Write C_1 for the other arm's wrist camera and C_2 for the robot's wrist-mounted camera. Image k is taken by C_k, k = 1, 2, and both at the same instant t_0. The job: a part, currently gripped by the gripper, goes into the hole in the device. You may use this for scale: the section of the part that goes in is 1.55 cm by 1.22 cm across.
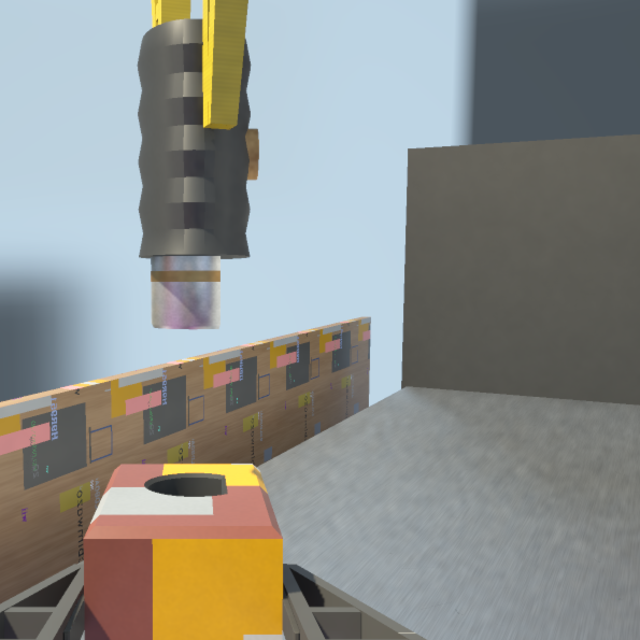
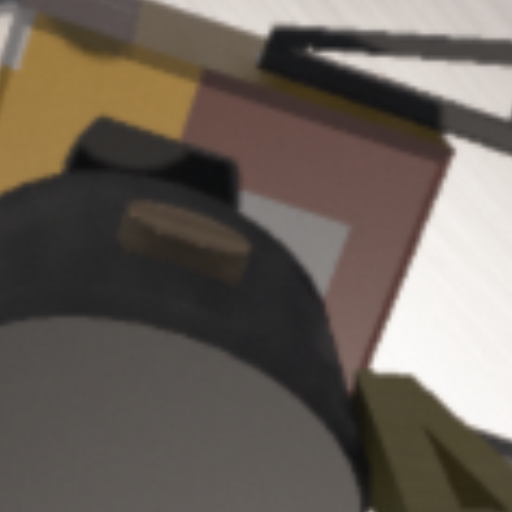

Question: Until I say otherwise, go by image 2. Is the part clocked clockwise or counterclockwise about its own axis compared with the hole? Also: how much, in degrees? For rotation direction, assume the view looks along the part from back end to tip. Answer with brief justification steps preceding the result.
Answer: Across its tip, its midline runs from (63, 236) to (227, 289)
Matched to the hole, that would run from (63, 236) to (227, 289)
So it's rolled about 0°
=> 0°
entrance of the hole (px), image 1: (194, 484)
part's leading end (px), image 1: (194, 327)
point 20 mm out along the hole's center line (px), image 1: (194, 374)
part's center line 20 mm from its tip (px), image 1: (194, 213)
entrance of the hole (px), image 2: (150, 191)
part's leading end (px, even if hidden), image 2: (145, 263)
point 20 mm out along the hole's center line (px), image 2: (146, 239)
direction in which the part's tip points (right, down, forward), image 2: [0.04, -0.31, 0.95]
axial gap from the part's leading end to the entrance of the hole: 28.5 mm
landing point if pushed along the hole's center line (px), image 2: (151, 191)
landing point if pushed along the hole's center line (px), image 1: (194, 484)
